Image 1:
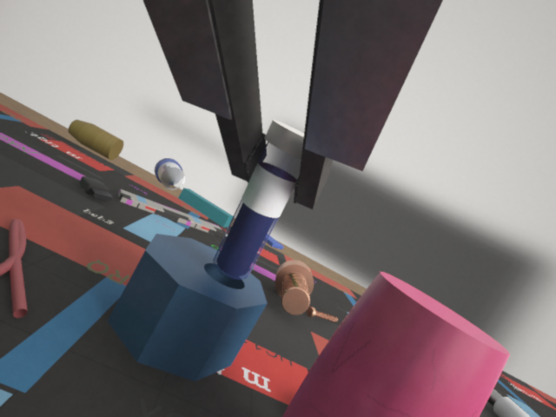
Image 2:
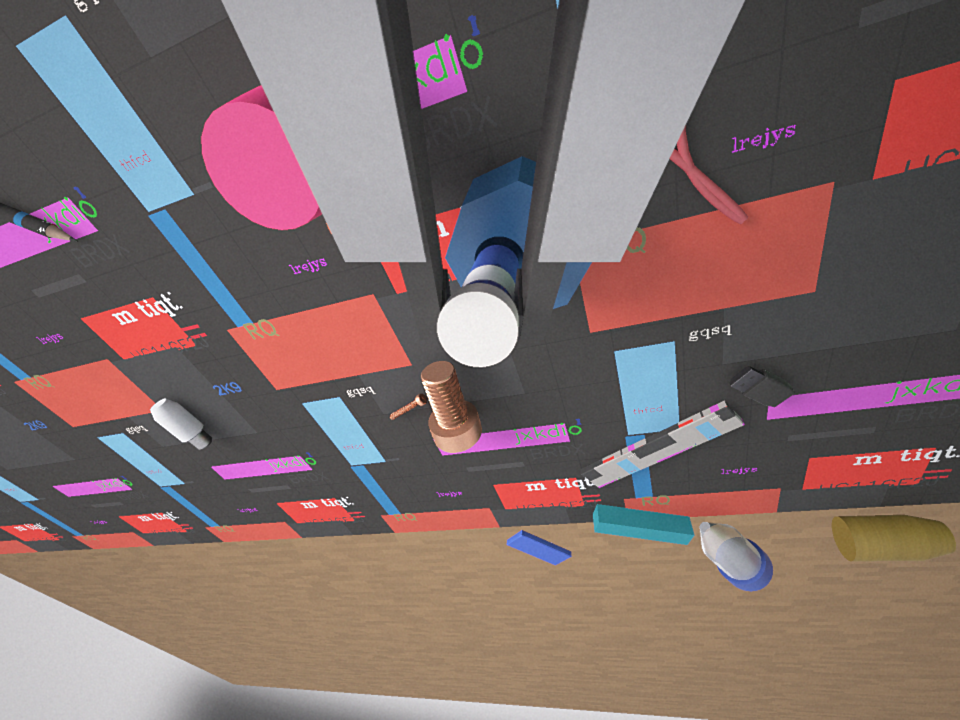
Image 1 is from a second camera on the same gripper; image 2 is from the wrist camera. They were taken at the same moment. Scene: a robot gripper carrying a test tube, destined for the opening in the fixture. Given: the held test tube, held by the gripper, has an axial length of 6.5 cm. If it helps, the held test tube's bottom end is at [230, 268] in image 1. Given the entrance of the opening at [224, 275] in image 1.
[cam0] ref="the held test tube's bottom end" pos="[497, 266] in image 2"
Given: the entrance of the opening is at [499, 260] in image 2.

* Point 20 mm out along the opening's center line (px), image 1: [246, 236]
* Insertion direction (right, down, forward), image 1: [-0.49, 0.87, 0.08]
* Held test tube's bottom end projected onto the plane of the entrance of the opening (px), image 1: [226, 276]

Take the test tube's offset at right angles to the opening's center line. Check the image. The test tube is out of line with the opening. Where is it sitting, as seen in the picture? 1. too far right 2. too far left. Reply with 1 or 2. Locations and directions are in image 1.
1

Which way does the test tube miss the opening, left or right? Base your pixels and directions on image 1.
right
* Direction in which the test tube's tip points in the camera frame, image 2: [0.12, -0.45, 0.89]
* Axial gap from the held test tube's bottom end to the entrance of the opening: 4.2 mm
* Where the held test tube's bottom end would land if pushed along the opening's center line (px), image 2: [498, 261]

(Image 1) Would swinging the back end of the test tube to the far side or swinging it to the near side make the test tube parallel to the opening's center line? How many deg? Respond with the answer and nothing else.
Far side, 12.6°

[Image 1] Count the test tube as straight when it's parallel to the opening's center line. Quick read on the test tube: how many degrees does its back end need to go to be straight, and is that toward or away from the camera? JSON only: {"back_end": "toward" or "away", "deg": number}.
{"back_end": "away", "deg": 12.6}

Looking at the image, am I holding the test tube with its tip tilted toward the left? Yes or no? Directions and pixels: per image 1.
No
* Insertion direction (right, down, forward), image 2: [0.12, -0.64, 0.76]
